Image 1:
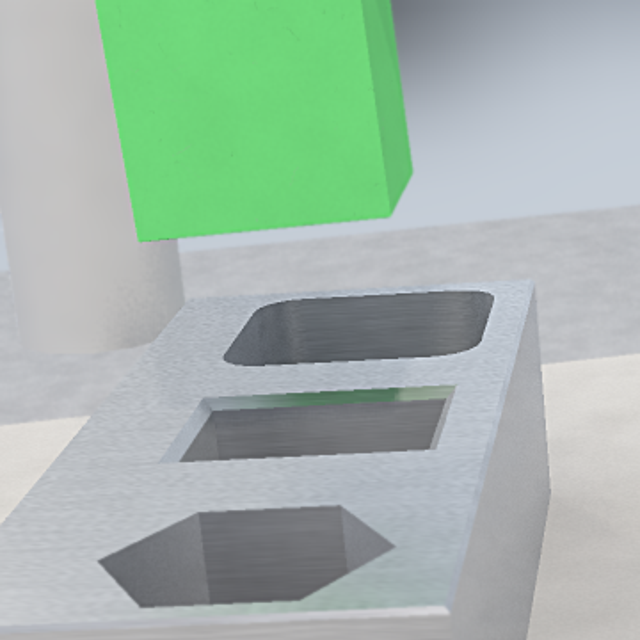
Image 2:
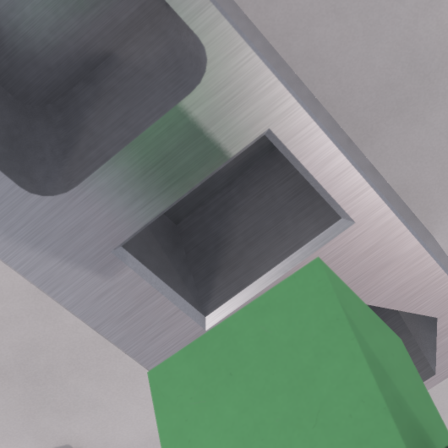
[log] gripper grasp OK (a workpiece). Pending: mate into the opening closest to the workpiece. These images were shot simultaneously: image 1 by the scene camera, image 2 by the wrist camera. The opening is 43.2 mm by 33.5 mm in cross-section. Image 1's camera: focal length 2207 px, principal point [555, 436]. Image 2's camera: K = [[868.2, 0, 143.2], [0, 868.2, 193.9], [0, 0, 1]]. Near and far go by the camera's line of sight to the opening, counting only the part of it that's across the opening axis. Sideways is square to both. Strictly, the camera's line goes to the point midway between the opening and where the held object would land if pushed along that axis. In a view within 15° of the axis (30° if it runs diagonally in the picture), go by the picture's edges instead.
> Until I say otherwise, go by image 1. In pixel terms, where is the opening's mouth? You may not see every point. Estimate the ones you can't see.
[313, 422]

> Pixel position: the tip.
[280, 207]

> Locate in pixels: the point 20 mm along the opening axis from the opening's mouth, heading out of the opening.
[301, 312]

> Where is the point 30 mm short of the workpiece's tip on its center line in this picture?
[253, 30]

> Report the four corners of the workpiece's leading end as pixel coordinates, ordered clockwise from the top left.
[180, 197], [413, 174], [391, 218], [138, 242]

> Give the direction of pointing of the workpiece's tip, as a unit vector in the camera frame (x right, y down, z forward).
[0.11, 0.94, 0.33]

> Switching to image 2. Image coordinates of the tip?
[275, 354]

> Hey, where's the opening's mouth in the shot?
[235, 237]

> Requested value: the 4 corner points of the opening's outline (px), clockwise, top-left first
[122, 251], [267, 139], [344, 222], [207, 322]

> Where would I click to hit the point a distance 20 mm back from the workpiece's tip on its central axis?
[303, 433]

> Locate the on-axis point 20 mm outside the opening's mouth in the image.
[256, 290]

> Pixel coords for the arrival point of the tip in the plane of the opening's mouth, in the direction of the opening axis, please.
[230, 241]

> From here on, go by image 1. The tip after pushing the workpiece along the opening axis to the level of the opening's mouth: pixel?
[304, 423]

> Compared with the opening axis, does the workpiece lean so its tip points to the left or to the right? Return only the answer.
Right

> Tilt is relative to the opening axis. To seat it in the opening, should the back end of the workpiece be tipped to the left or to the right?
right

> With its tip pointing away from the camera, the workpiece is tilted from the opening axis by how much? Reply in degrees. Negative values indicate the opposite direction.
1

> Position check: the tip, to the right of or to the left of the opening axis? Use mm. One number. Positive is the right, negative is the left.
-2

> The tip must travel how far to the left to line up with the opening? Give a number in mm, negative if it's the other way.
-2
